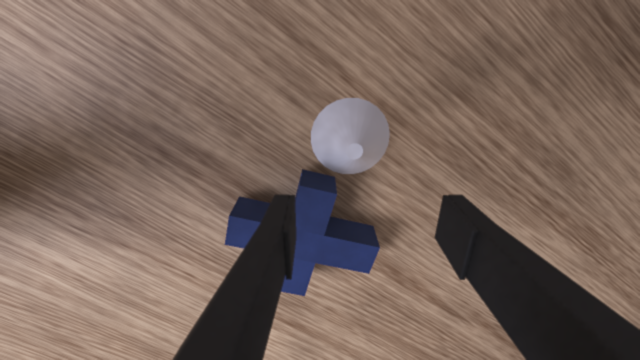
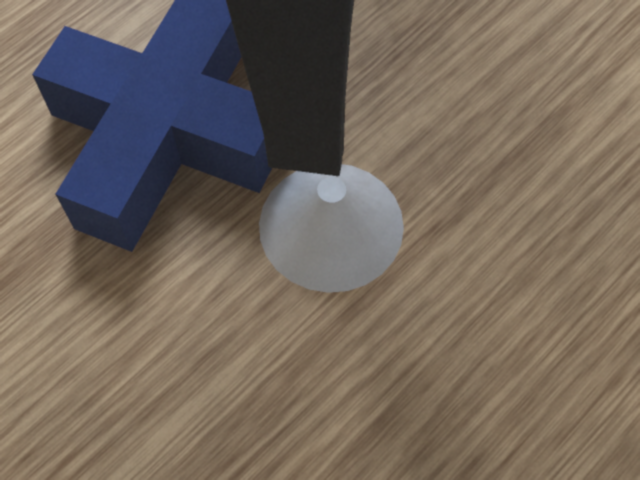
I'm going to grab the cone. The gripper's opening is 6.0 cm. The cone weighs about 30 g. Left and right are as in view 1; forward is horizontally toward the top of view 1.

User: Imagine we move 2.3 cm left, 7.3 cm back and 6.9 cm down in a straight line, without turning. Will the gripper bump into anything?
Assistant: No.
